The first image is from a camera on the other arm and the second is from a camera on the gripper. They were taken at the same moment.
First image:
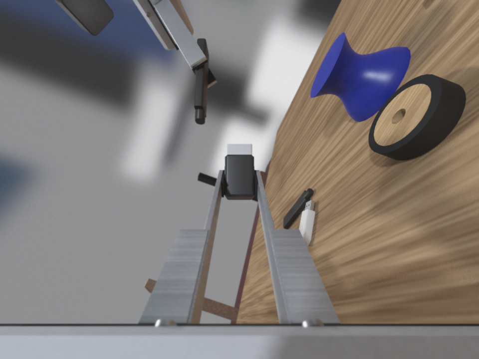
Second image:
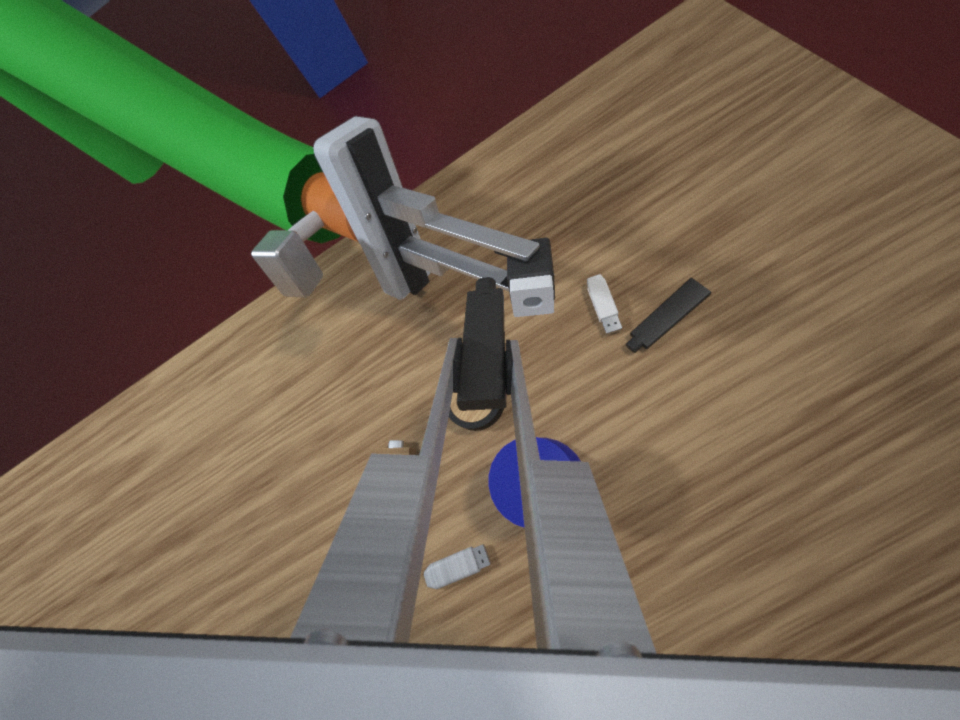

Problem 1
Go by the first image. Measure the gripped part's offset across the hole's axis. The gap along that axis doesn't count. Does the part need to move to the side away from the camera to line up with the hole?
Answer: Yes

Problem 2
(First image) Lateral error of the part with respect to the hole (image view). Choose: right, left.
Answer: Left

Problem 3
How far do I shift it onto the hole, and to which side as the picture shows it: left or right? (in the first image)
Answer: 33.4 mm to the right

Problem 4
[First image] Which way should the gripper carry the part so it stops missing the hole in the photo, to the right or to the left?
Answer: It should carry it to the right.
